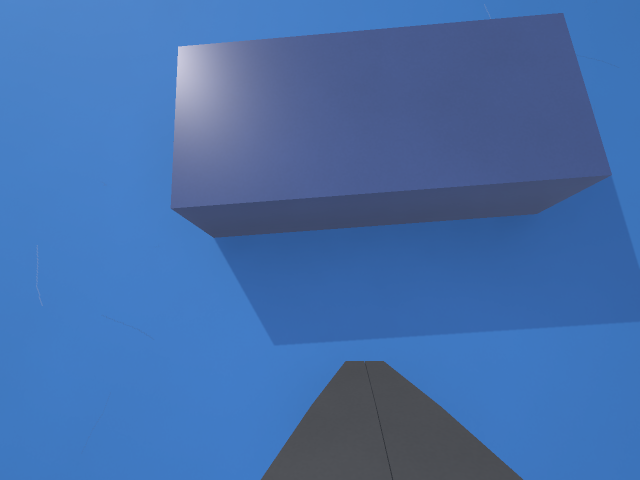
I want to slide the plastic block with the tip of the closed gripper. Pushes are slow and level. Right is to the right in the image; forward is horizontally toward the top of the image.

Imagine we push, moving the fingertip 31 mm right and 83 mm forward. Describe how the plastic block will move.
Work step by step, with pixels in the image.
The push goes from (364, 366) to (438, 136).
In the image, it goes mostly up.
The center of mass is at (370, 136). Projected to the push's height, it's at (367, 150).
The push's line passes right of the center of mass.
Pushing up, right of the center of mass, turns it counterclockwise.
Answer: It slides, and turns counterclockwise by about 30° (seen from above).
